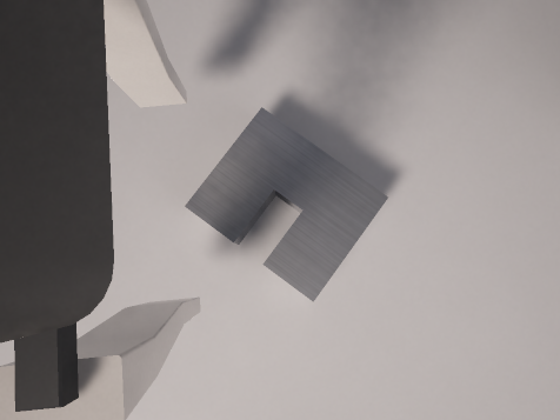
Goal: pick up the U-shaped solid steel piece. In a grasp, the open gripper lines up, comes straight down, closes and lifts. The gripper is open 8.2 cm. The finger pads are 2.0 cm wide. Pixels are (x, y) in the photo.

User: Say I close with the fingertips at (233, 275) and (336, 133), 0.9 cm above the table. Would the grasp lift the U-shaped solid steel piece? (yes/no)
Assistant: yes
